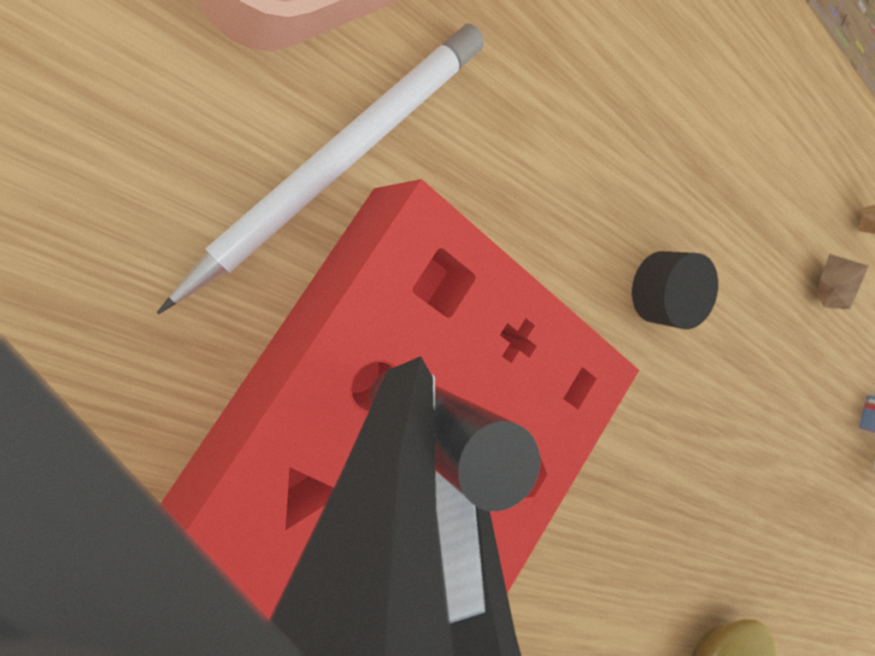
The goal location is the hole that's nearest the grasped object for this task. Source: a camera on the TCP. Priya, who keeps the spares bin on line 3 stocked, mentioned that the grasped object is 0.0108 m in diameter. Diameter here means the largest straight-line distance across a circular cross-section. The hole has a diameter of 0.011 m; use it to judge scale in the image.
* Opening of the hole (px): [377, 387]
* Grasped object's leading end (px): [395, 396]
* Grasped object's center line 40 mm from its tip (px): [483, 454]
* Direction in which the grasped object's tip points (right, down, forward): [-0.35, -0.06, 0.94]
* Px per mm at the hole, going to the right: 4.5
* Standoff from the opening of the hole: 9.3 mm
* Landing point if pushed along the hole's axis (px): [379, 383]
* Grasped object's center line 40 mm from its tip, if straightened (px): [506, 486]
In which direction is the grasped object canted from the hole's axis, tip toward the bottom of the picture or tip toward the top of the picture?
Down
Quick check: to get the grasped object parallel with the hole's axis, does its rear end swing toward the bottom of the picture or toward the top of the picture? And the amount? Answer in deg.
Down, 7.1°
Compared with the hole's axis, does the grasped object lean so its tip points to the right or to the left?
Right
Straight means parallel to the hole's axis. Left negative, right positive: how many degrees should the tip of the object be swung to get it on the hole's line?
-4.9°
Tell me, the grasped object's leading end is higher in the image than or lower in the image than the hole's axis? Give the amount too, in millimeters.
Higher, 0.8 mm
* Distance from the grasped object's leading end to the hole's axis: 0.9 mm
